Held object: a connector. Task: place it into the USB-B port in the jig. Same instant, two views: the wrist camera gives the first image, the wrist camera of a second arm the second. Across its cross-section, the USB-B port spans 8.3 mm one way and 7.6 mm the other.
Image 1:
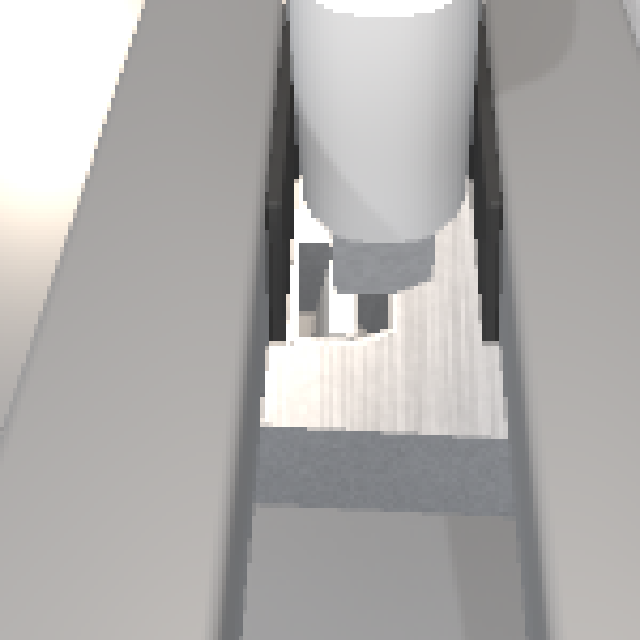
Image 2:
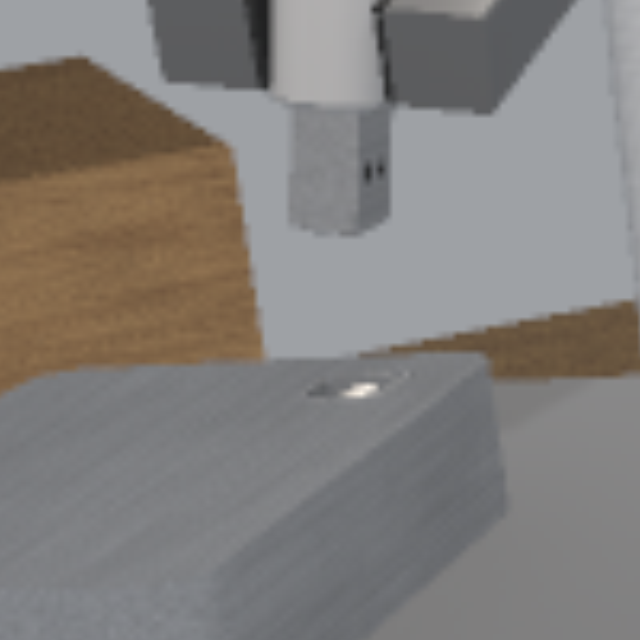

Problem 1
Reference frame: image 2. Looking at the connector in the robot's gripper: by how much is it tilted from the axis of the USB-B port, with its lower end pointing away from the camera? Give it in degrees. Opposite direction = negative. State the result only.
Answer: 2

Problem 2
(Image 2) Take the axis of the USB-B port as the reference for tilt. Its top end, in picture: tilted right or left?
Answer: right

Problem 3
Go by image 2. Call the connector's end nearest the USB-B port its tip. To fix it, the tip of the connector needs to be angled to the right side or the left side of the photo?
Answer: It needs to be angled to the right side.

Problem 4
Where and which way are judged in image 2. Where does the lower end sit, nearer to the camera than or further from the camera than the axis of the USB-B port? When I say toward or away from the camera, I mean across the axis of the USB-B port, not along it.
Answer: Further

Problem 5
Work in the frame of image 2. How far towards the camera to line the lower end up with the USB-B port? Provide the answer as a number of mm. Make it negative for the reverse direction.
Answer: 3.9

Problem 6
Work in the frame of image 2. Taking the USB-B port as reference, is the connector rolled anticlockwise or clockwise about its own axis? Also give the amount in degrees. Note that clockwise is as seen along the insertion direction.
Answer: 1 degree clockwise

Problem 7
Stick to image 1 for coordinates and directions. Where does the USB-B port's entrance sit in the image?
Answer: (344, 291)

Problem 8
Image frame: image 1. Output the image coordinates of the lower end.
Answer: (383, 245)

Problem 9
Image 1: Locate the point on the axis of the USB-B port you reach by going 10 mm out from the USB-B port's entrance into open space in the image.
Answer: (362, 229)

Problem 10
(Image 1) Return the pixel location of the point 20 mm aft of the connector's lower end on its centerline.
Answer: (383, 99)

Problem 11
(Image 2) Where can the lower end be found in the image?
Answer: (336, 225)

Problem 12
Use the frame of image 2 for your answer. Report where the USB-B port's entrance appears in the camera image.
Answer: (352, 386)

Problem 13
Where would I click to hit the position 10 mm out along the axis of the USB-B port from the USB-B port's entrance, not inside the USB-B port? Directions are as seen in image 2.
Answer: (337, 282)

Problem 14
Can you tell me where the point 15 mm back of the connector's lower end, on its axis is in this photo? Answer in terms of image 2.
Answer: (339, 66)

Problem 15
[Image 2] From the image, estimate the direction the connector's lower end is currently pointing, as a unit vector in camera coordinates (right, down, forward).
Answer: [-0.04, 0.97, 0.23]

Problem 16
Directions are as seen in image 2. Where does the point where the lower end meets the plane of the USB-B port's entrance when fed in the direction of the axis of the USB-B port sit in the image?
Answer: (359, 375)

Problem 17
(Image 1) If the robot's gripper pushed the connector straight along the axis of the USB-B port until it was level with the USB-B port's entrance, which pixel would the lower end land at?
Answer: (355, 337)
